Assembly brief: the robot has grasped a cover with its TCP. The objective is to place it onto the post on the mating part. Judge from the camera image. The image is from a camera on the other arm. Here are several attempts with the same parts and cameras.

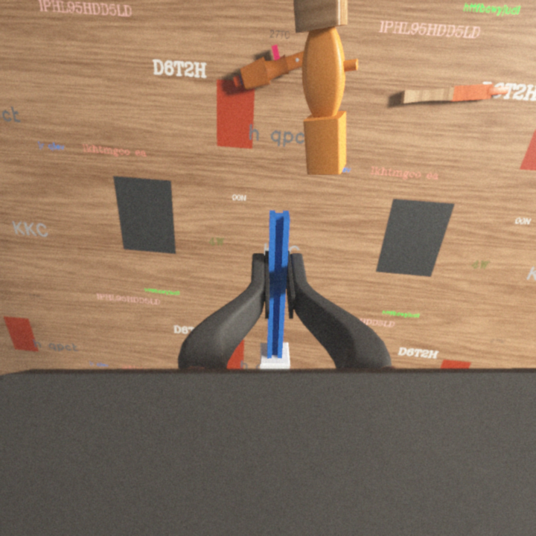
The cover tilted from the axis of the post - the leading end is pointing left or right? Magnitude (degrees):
right, 8.6°
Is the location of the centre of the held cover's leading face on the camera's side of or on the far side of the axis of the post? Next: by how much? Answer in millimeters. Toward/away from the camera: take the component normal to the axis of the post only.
far side, 12 mm
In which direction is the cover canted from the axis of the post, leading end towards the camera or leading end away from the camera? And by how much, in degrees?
away, 1.5°
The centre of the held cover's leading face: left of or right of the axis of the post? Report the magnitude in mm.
right, 14 mm
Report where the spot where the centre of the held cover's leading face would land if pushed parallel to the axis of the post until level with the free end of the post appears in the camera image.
(322, 203)
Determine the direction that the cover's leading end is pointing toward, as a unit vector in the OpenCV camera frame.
[0.14, 0.81, 0.56]

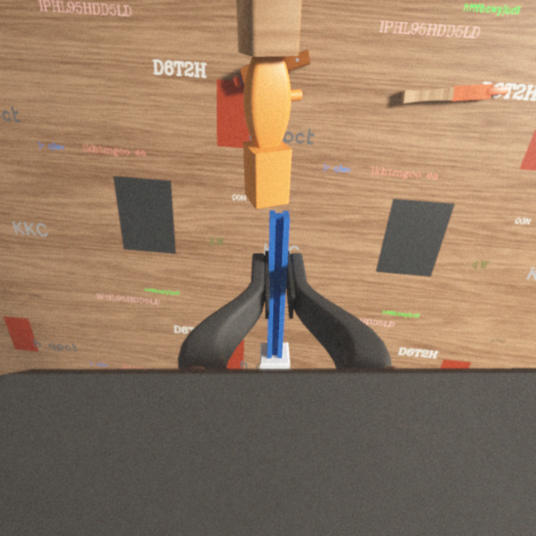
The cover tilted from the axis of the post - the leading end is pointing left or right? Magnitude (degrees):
left, 0.1°
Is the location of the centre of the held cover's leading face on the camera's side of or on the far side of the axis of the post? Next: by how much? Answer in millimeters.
camera's side, 2 mm
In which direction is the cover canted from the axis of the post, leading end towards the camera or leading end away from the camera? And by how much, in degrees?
away, 4.4°
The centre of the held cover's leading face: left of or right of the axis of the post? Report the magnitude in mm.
left, 4 mm
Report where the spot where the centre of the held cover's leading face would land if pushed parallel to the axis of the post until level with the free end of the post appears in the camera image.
(266, 216)
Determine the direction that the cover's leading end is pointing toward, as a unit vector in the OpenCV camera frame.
[-0.01, 0.78, 0.63]

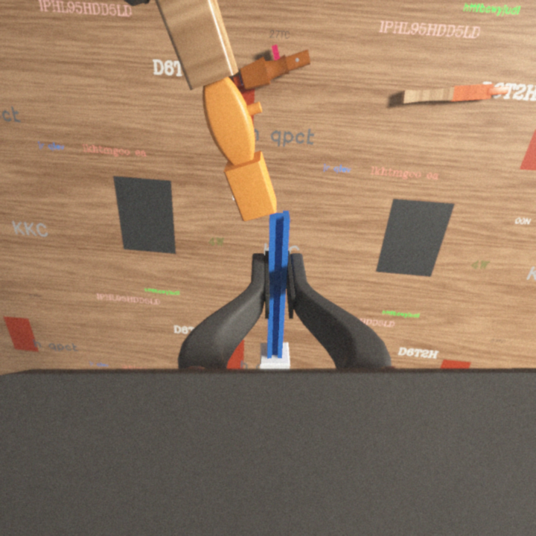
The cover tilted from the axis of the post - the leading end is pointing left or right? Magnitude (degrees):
right, 17.6°
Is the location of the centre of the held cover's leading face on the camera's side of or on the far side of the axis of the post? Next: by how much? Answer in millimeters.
camera's side, 1 mm
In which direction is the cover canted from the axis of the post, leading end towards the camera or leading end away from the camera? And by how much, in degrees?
away, 1.5°
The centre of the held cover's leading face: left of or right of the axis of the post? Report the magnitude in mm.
left, 6 mm
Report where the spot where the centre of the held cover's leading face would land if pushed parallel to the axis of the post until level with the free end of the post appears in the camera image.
(259, 215)
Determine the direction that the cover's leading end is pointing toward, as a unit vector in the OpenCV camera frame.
[0.29, 0.78, 0.56]

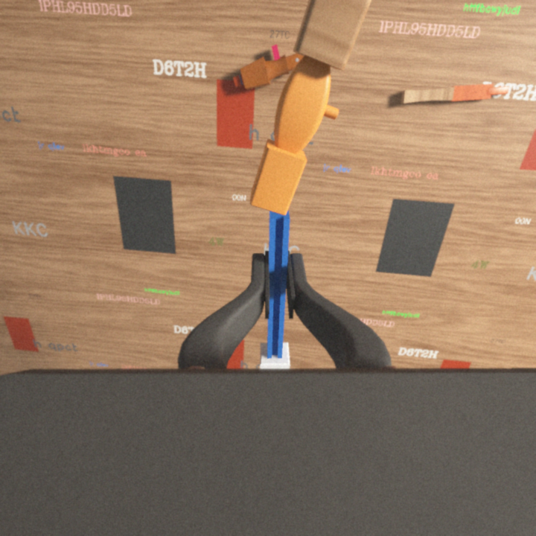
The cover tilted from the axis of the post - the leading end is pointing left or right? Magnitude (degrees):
left, 17.5°
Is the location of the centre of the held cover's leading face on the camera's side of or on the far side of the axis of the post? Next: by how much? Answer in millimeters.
camera's side, 6 mm
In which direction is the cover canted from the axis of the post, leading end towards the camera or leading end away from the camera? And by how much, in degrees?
towards, 0.9°
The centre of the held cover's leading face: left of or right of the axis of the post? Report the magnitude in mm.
left, 4 mm
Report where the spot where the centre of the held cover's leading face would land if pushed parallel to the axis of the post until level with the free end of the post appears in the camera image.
(267, 222)
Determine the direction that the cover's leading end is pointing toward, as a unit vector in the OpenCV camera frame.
[-0.31, 0.79, 0.53]

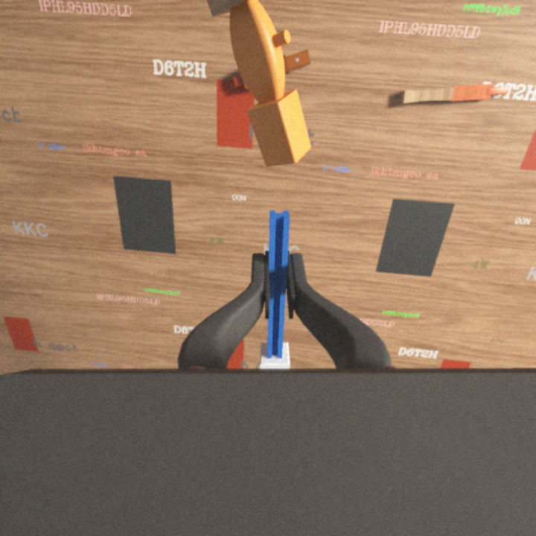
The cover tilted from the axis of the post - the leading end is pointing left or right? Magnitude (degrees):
right, 19.4°
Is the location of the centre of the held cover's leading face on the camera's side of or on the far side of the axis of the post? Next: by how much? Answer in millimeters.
far side, 3 mm
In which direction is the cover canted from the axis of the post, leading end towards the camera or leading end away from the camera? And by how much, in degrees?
away, 3.6°
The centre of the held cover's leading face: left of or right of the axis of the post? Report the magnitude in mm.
right, 2 mm
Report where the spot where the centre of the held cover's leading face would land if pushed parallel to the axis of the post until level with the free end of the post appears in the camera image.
(286, 211)
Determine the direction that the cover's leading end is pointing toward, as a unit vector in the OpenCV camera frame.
[0.32, 0.76, 0.57]

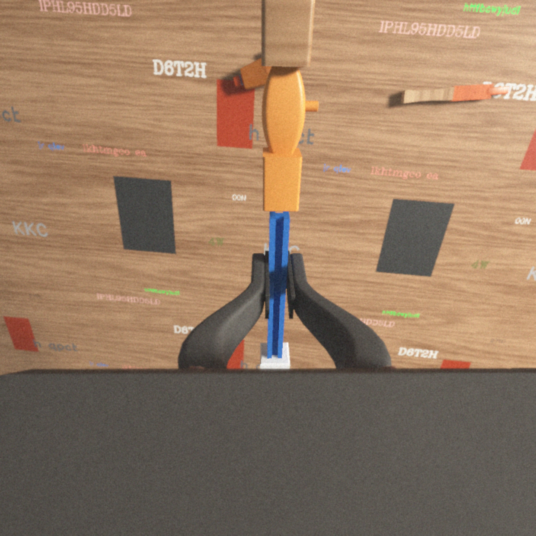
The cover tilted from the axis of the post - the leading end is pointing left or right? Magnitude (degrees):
0.0°
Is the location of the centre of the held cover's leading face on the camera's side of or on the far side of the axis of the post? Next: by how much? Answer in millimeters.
0 mm
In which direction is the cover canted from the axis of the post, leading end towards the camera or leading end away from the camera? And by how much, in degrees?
0.0°
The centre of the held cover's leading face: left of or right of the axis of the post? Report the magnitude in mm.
0 mm
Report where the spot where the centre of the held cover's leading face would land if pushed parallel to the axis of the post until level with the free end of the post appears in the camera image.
(279, 214)
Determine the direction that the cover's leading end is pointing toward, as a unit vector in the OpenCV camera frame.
[-0.01, 0.83, 0.56]

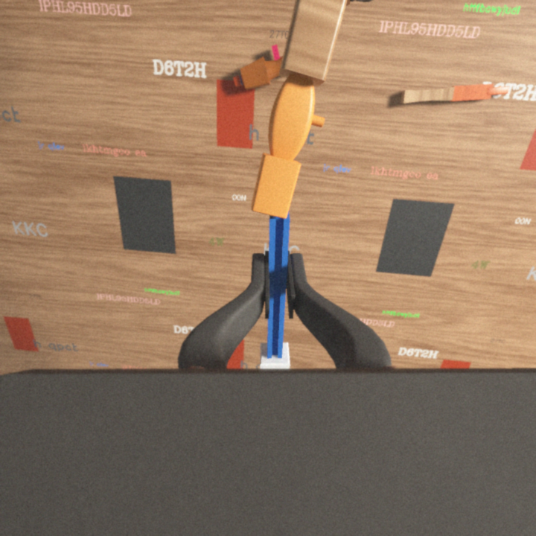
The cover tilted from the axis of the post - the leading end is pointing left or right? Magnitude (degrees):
left, 12.8°
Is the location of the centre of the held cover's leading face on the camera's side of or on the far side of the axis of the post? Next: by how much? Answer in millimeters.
camera's side, 3 mm
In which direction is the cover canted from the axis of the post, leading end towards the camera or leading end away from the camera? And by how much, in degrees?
towards, 12.0°
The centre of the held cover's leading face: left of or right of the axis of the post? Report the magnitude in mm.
left, 4 mm
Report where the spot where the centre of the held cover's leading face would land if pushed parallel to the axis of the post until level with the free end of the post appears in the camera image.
(268, 217)
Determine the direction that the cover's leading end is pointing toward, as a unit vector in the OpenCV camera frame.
[-0.24, 0.90, 0.37]
